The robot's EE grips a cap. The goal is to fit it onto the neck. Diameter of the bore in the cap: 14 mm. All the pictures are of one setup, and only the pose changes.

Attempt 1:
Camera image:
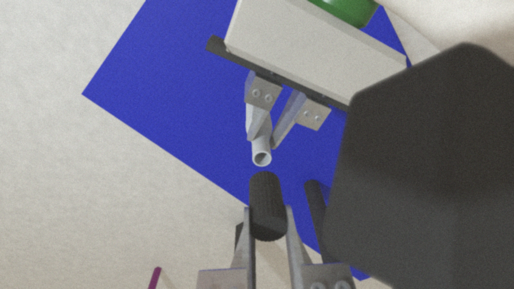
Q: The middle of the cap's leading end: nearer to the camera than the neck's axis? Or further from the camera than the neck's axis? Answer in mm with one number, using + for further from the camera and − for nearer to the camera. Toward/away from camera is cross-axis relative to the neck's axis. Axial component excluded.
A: 0
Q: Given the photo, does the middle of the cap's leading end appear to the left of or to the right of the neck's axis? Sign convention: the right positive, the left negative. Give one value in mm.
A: 0
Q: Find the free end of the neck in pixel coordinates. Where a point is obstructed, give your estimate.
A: (262, 159)

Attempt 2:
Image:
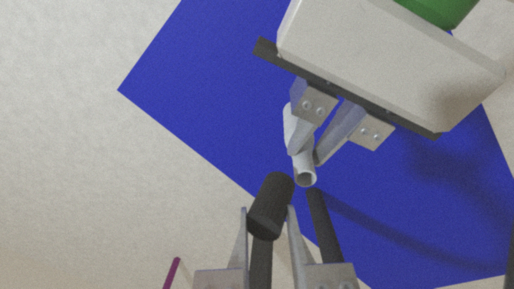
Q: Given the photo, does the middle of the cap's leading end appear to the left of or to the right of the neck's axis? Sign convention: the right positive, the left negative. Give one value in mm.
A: -15
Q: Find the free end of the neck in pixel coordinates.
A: (305, 179)

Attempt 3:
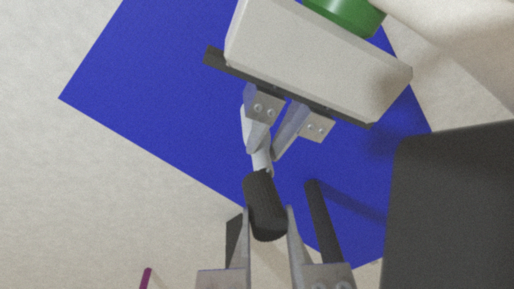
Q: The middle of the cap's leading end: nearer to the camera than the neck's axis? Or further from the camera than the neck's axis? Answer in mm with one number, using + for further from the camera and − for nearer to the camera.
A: -7
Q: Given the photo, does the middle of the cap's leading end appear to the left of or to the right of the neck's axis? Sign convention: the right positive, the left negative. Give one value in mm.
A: -5
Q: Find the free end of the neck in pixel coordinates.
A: (264, 174)

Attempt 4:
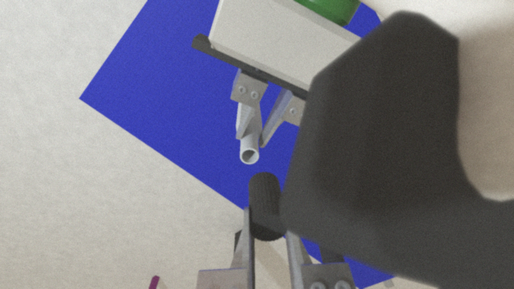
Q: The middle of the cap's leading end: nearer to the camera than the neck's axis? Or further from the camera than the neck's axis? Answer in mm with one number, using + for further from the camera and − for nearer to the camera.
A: 3
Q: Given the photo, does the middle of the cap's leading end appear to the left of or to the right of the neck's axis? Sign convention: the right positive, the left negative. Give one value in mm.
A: 8
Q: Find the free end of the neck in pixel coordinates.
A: (249, 156)

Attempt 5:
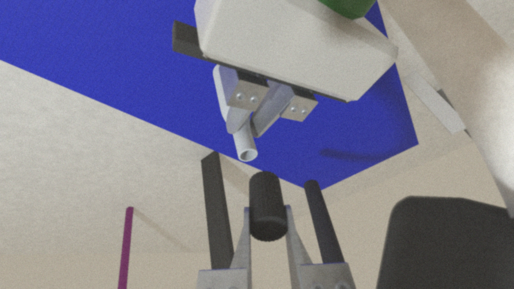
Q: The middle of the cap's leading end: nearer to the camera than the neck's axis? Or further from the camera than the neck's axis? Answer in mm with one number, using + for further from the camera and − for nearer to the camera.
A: -2
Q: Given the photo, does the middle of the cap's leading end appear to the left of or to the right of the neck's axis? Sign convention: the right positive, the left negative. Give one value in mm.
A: 5
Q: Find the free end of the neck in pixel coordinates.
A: (248, 155)

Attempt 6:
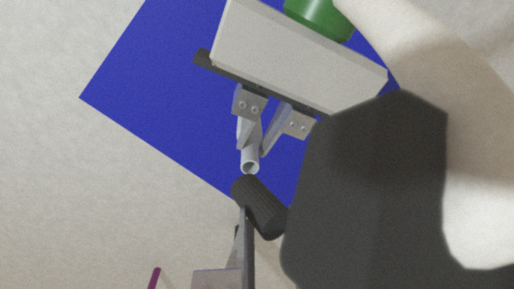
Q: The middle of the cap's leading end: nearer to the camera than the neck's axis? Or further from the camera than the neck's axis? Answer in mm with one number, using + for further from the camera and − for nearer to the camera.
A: -7
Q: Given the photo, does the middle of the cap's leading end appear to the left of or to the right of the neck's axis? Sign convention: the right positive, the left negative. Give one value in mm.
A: -3
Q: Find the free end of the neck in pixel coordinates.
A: (250, 167)
